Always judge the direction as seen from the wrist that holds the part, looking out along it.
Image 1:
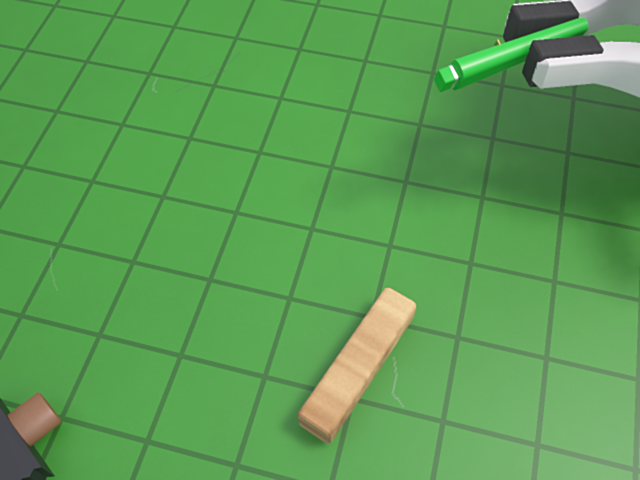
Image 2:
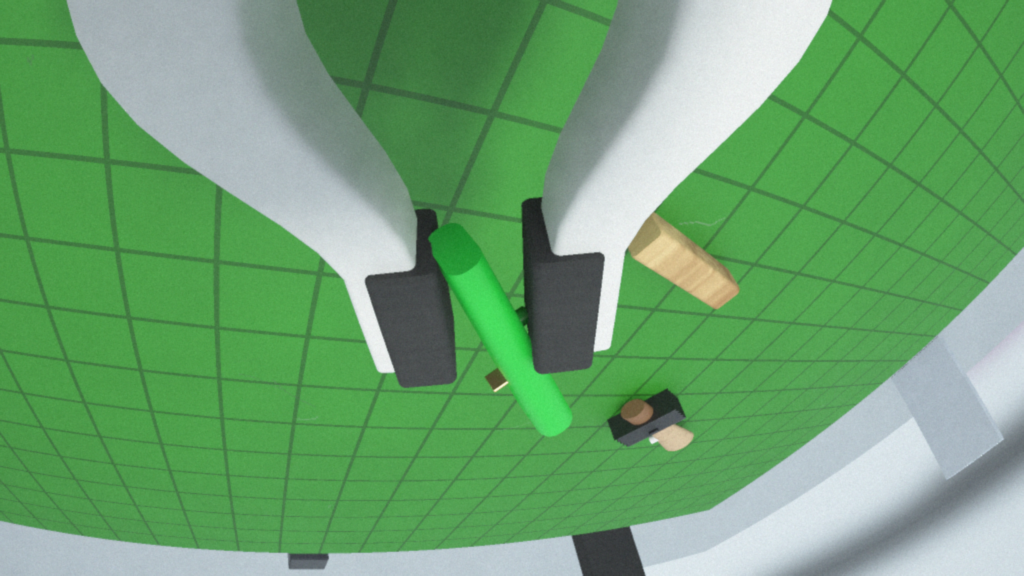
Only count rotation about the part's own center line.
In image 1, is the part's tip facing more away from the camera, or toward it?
toward

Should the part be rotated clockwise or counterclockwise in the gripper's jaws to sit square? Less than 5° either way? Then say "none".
clockwise
